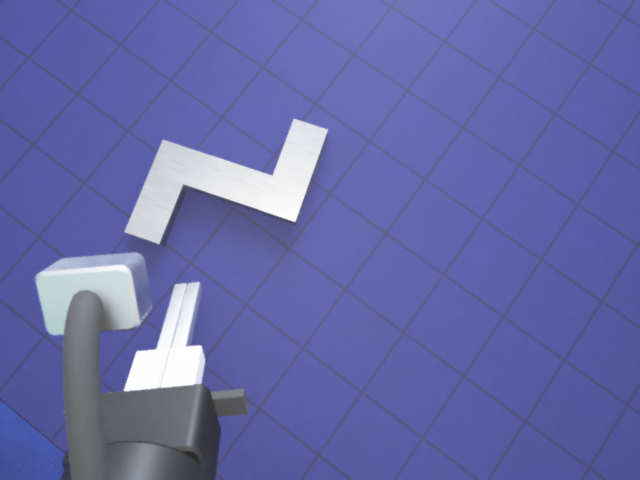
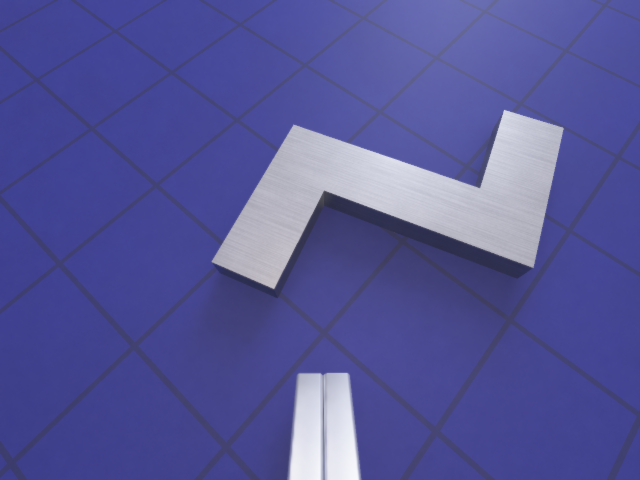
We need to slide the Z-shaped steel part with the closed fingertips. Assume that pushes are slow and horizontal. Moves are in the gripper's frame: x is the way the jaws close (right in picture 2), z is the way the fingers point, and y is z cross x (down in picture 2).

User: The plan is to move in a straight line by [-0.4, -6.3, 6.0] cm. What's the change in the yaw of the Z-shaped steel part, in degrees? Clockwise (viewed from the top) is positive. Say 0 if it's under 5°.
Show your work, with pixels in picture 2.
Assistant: The push goes from [323, 382] to [313, 188].
In picture 2, it goes mostly up.
The center of mass is at [399, 197].
The push's line passes left of the center of mass.
Pushing up, left of the center of mass, turns it clockwise.
Answer: 15

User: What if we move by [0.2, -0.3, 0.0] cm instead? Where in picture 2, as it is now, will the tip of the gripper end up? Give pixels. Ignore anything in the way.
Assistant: [328, 376]

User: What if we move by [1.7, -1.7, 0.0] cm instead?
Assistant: [369, 343]
